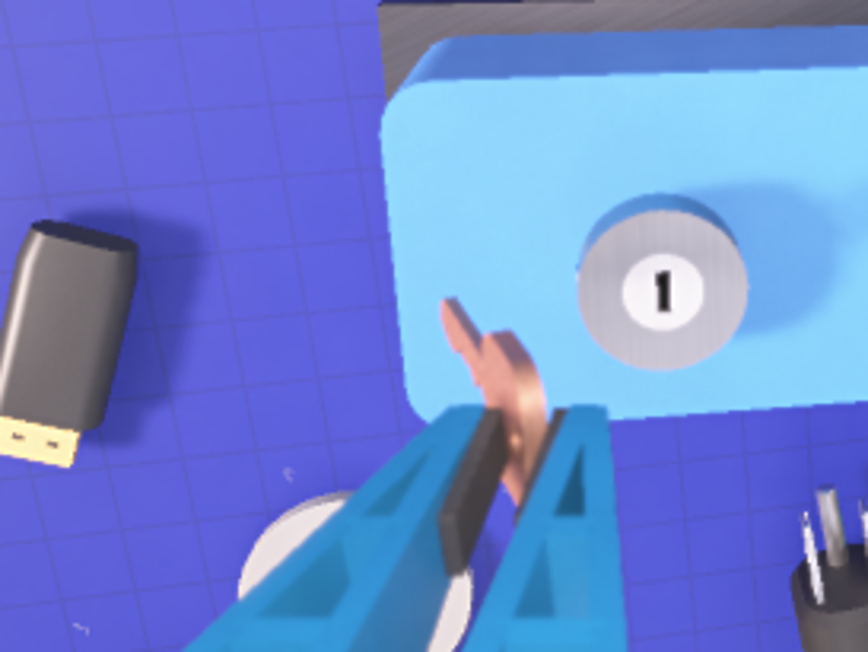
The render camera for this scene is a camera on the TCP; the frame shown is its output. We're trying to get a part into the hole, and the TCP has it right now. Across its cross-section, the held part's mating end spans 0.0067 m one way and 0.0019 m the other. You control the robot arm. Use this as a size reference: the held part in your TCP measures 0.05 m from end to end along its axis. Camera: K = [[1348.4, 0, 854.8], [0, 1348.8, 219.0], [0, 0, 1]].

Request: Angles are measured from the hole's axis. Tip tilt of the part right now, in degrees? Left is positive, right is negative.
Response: +17°

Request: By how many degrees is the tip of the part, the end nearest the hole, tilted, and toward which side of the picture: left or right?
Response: 17° to the left

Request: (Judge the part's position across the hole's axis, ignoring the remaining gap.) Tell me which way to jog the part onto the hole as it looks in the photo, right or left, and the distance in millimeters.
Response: Right, 32.2 millimeters

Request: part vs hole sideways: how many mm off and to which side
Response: 32.2 mm, left
